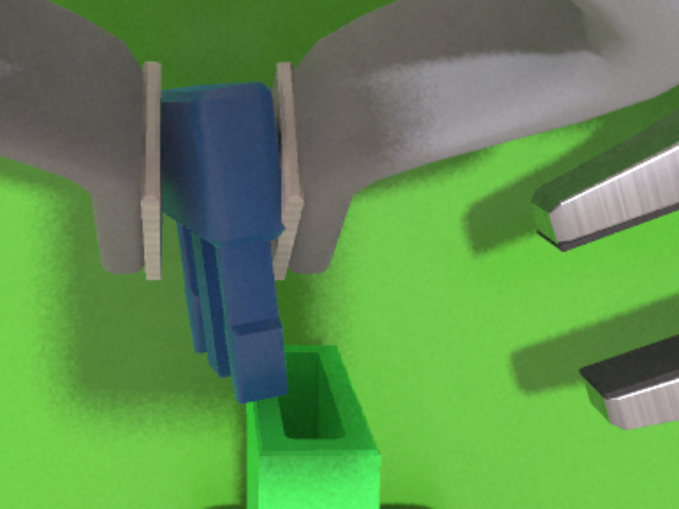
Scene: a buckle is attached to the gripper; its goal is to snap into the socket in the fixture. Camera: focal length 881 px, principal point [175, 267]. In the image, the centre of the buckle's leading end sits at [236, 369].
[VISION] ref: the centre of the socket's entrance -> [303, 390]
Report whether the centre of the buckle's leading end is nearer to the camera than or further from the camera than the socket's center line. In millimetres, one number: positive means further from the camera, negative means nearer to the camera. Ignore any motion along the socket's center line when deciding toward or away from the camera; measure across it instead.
4
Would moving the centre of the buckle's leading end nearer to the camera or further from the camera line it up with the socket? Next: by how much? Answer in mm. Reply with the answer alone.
nearer, 4 mm
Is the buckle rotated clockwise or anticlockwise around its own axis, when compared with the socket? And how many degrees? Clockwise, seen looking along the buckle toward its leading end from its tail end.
anticlockwise, 14.7°
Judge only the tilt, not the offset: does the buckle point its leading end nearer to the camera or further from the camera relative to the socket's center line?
nearer
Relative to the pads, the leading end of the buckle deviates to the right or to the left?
right
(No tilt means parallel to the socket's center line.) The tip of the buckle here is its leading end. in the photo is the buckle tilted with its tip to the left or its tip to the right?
right
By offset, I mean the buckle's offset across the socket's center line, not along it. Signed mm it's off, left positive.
8 mm
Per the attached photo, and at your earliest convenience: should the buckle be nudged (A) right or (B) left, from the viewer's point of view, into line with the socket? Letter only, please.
A
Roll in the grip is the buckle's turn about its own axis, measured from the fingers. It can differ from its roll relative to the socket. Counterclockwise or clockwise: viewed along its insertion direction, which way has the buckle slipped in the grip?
It has slipped counterclockwise in the grip.
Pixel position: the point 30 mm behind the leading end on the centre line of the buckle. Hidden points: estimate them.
[204, 123]
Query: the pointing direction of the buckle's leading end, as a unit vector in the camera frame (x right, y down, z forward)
[0.14, 0.97, 0.22]
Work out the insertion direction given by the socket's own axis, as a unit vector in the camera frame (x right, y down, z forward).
[0.03, 0.96, 0.26]
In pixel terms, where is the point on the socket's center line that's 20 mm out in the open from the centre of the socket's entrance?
[306, 224]
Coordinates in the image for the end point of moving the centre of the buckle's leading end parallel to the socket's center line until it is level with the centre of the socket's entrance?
[236, 377]
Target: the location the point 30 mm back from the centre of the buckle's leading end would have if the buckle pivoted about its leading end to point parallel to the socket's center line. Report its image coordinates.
[234, 121]
